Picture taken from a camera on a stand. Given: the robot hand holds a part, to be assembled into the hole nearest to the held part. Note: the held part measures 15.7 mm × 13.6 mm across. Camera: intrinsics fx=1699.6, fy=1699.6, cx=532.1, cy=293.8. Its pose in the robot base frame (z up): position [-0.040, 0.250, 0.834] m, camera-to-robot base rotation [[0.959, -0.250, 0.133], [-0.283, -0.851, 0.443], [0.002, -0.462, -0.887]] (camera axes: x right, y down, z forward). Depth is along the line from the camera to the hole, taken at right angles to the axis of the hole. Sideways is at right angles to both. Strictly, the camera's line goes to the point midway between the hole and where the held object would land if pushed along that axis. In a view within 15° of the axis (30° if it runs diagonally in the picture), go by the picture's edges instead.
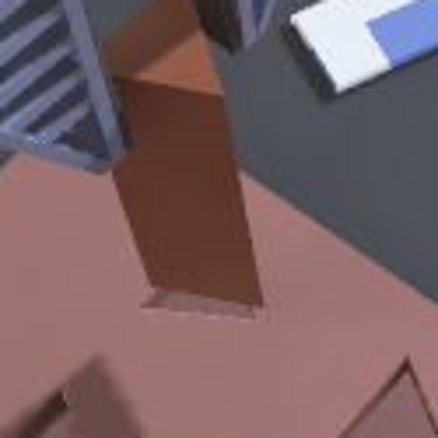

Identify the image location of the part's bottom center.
x=215, y=267

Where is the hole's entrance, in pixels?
x=204, y=283

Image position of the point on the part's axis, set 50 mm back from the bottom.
x=170, y=82

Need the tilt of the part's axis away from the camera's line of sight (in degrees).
24°

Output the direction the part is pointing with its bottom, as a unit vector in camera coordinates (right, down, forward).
[-0.07, 0.39, 0.92]

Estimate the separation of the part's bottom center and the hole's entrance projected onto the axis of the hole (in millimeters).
11.4 mm

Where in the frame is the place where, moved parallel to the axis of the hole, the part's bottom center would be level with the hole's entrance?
x=229, y=305

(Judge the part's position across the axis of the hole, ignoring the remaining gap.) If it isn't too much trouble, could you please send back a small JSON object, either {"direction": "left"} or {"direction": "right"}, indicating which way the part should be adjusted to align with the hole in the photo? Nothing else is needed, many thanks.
{"direction": "left"}

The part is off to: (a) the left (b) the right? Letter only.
b

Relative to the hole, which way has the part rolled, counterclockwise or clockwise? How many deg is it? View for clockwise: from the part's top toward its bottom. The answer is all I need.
clockwise, 3°

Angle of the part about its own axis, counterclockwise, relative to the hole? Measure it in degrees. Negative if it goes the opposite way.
-3

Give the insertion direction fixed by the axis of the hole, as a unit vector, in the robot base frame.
[0.00, 0.00, -1.00]

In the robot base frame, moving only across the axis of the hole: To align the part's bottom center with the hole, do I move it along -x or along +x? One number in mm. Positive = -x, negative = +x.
2.7

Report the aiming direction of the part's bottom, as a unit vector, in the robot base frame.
[-0.04, 0.10, -0.99]

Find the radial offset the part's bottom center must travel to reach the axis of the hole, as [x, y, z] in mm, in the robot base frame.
[-2.7, 4.6, 0.0]

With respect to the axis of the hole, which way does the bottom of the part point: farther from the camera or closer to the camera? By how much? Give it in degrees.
farther, 6°

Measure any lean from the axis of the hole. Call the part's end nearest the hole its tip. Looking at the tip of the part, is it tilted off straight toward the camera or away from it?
Away

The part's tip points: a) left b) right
a

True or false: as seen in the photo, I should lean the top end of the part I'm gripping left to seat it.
True

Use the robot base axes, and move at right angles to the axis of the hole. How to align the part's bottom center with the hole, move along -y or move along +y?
+y

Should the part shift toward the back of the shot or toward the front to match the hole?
Toward the back

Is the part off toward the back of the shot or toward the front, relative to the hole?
Toward the front

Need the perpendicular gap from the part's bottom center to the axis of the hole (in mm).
5.3 mm
